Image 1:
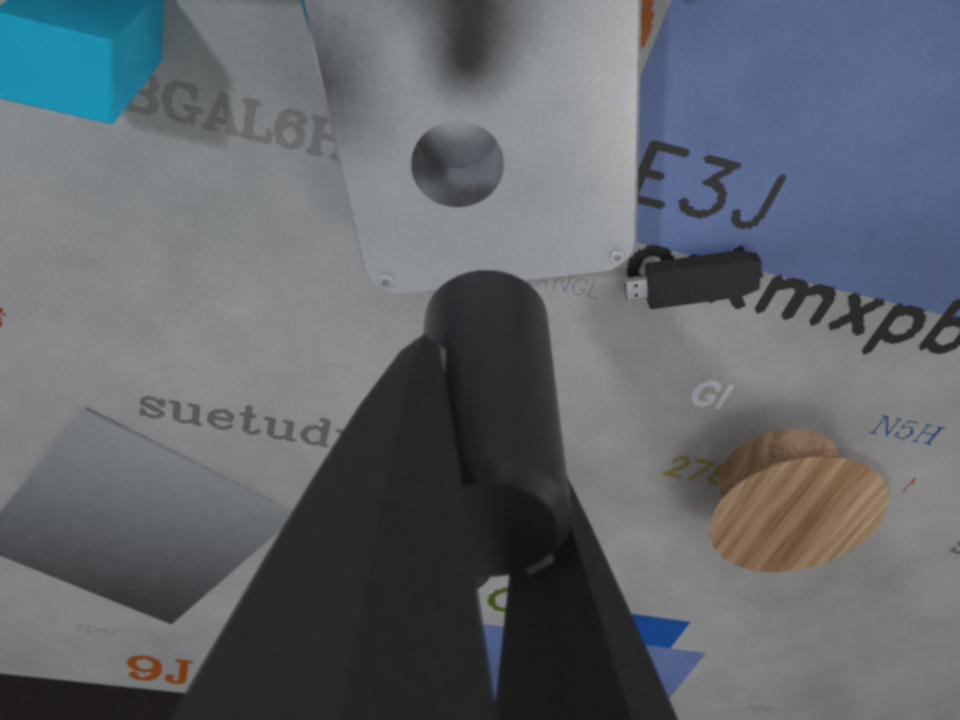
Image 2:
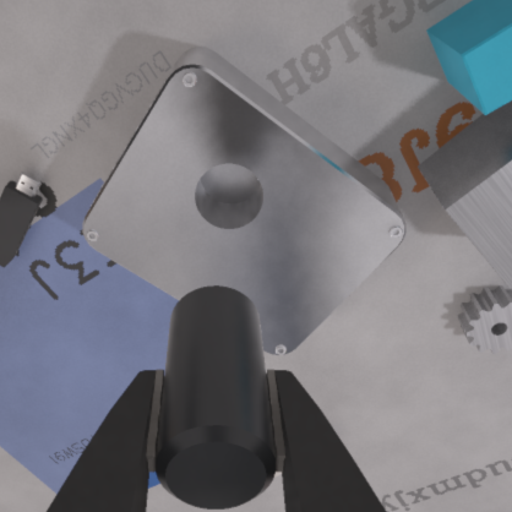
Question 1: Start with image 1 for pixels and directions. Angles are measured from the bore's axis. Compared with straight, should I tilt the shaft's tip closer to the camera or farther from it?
Closer to the camera.
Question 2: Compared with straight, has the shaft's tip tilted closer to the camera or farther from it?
Farther from the camera.
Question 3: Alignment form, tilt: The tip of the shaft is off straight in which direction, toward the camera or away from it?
The tip is off straight by 3° away from the camera.
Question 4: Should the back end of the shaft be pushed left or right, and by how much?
Right, 2°
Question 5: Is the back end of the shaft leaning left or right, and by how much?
Left, 2°
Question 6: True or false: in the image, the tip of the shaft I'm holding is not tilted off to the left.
True
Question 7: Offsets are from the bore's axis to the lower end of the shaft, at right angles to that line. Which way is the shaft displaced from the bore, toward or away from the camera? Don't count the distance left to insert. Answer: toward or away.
toward
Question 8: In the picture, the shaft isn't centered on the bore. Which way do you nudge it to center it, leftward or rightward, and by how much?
Leftward, 4.4 mm
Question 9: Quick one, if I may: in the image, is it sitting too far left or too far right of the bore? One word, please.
right
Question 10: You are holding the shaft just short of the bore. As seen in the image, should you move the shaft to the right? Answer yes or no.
No
